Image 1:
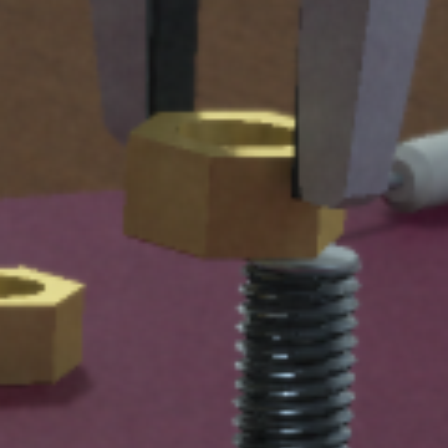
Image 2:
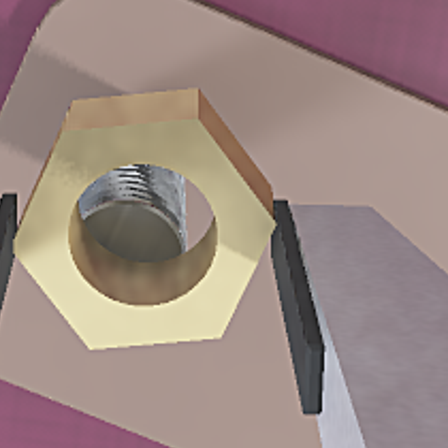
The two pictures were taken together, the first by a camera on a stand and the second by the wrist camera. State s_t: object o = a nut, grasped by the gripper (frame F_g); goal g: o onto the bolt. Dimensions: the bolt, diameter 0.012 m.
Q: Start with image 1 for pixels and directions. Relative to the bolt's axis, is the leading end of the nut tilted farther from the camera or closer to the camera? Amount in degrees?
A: 1 degree farther
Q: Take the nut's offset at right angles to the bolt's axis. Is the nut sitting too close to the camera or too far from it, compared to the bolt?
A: Too close
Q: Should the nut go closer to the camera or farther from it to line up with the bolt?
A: Farther
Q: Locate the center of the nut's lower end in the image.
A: [234, 235]
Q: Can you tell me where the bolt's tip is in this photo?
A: [301, 253]
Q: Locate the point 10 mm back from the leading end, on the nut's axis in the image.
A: [240, 135]
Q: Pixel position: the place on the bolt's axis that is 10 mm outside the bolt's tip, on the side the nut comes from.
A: [306, 153]
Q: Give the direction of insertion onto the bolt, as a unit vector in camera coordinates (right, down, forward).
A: [-0.07, 0.98, 0.20]
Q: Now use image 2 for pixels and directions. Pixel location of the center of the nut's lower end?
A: [147, 197]
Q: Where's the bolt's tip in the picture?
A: [124, 261]
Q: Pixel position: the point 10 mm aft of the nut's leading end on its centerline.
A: [142, 235]
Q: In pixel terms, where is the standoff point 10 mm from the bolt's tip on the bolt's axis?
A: [121, 303]
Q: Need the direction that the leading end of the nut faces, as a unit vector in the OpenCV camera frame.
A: [0.02, -0.23, 0.97]
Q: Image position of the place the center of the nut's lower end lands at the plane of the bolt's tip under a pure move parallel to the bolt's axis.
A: [147, 189]
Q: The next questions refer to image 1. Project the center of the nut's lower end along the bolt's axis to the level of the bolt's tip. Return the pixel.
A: [233, 256]
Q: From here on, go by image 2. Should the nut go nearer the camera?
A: No
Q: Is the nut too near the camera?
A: Yes
